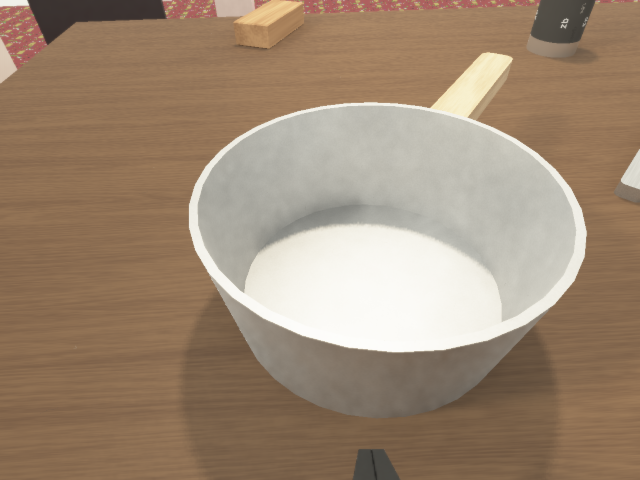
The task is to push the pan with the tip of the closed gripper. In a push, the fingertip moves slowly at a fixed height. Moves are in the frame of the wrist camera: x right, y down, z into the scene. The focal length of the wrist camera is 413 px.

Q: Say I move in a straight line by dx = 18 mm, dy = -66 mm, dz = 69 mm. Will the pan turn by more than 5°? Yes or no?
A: No

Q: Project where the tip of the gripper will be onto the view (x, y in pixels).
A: (392, 216)

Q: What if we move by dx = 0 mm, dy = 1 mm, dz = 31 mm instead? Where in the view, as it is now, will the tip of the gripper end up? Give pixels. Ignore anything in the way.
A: (358, 415)

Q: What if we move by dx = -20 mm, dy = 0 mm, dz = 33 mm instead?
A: (297, 410)

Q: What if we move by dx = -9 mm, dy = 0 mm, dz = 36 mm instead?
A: (329, 406)

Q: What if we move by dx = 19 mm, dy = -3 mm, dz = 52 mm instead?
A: (405, 382)

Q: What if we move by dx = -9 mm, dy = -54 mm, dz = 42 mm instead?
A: (329, 246)

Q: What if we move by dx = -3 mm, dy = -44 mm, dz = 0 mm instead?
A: (358, 288)

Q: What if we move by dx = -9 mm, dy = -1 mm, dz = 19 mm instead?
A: (330, 427)
